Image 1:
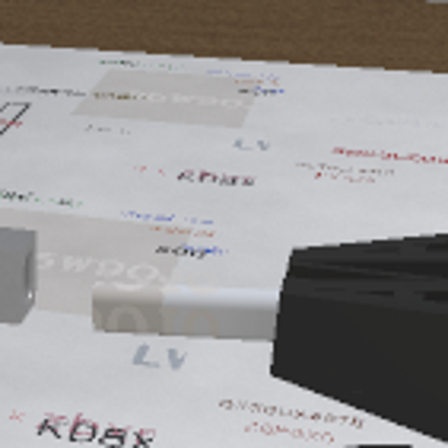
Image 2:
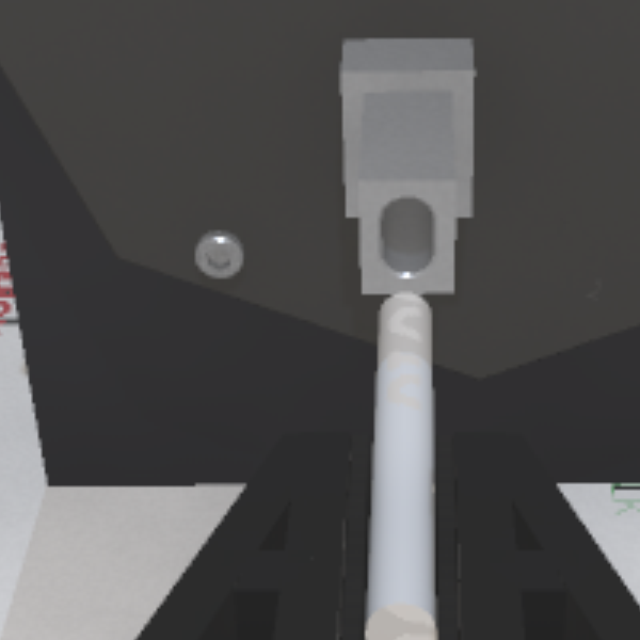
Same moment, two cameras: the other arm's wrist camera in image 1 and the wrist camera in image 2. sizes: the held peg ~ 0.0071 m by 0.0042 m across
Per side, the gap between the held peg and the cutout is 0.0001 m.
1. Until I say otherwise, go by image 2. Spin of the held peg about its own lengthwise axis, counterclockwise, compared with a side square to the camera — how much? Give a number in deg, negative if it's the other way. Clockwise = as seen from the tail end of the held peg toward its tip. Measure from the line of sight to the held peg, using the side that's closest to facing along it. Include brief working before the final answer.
Across its tip, its midline runs from [379, 332] to [431, 332]
Square to the camera, that would run from [379, 331] to [431, 332]
So it's rolled about 1° counterclockwise
Final answer: 1
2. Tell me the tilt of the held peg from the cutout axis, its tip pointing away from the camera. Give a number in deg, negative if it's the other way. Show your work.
Tip at [405, 332]
30 mm back along its center line: [402, 558]
If it were straight, that would be at [403, 587]
The difference has a component of 28.0 px closer to the camera
At about 11.69 px/mm, that's 28.0 / 11.69 = 2.4 mm
Its tail end leans asin(2.4 / 30) = 5° that way, so its tip points farther from the camera
Final answer: 5
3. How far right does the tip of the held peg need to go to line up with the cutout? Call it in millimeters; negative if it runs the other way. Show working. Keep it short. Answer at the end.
Tip at [405, 332], cutout at [407, 238]
Gap along the axis ≈ 9.8 mm
Pushed straight in, it lands at [406, 268]
Its miss has a component of 1.2 px left
Scale that way ≈ 11.88 px/mm
Offset = 1.2 / 11.88 = 0.1 mm
Final answer: 0.1
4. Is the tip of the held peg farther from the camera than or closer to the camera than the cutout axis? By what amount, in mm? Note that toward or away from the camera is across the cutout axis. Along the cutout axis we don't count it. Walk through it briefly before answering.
Image 2: tip at [405, 332], cutout at [407, 238]
Image 1: tip at [96, 306], cutout at [28, 278]
Let g be the gap along the axis, d the offset away from image 2's camera, and s the offset to the right in image 2
s ≈ -0.1 mm
In image 2 it looks 7.4 mm out along the axis: 0.5 g + 0.87 d = 7.4
In image 1 it looks 9.7 mm out along the axis: 0.97 g + 0.1 d + 0.22 s = 9.7
Solving: g = 9.7 mm, d = 2.9 mm
Final answer: Farther, 2.9 mm
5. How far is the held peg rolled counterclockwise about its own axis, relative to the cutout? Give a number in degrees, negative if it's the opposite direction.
0
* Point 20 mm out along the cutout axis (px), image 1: [171, 295]
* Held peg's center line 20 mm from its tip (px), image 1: [243, 314]
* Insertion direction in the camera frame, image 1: [-0.94, -0.15, 0.29]
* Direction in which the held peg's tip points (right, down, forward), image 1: [-0.94, -0.08, 0.33]
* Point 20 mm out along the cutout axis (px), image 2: [406, 375]
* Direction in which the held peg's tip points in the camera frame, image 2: [0.00, -0.51, 0.86]
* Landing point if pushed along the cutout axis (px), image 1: [27, 297]
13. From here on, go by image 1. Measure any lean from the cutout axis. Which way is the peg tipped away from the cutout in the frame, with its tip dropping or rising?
dropping
